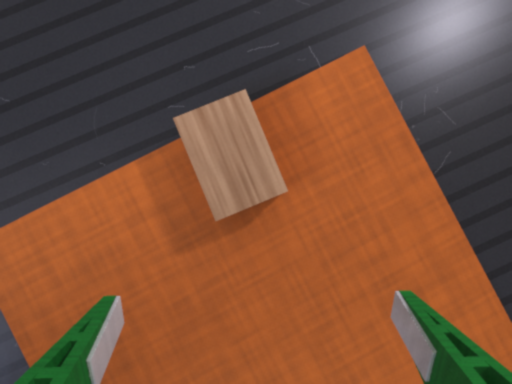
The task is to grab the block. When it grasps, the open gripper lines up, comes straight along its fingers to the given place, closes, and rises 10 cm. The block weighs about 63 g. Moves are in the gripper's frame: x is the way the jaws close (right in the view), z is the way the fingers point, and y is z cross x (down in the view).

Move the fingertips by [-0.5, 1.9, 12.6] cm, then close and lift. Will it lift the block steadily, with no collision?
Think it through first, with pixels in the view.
Open fingertips: [171, 205] and [310, 204]
Their height above the table: 1.0 cm
Way in: clear.
The fingers overlap it by 2.4 cm from their tips.
They meet a corner or a slope.
That's too steep for friction to hold.
Answer: No

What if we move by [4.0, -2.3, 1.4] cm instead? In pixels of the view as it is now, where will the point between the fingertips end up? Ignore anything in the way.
[368, 227]

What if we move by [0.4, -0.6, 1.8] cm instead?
[267, 262]

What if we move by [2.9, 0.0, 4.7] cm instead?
[317, 237]
